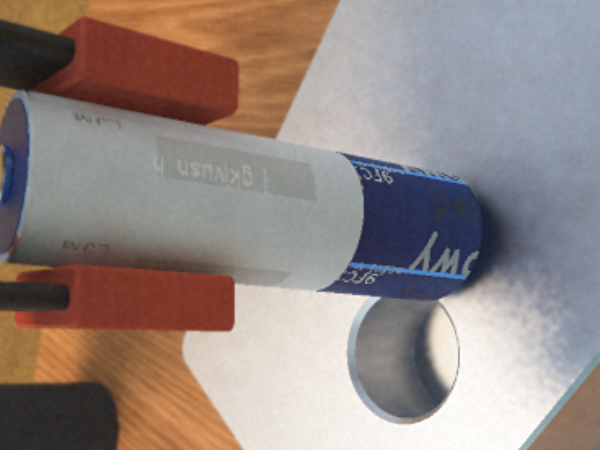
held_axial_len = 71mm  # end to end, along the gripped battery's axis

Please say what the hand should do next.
Tilt the gripped battery's tail end 8 degrees toward the viewer, pivoting on its tip. Move the gripped battery 20.0 mm toward the bottom of the picture and 7.0 mm away from the viewer. Then slide it straight in.
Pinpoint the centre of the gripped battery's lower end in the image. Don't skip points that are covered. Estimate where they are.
[432, 237]
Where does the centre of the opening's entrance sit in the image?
[398, 354]
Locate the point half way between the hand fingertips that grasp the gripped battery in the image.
[197, 203]
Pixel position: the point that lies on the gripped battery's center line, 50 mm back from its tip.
[156, 198]
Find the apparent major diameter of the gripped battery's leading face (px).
129 px
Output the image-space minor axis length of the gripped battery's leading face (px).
93 px
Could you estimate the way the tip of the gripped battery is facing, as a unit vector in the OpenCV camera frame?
[0.89, 0.06, 0.45]
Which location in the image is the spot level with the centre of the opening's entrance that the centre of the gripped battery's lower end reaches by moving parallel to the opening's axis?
[441, 239]
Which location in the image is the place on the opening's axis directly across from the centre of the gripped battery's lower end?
[389, 354]
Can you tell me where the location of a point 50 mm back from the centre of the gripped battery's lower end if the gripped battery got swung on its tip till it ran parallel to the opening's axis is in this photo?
[180, 203]
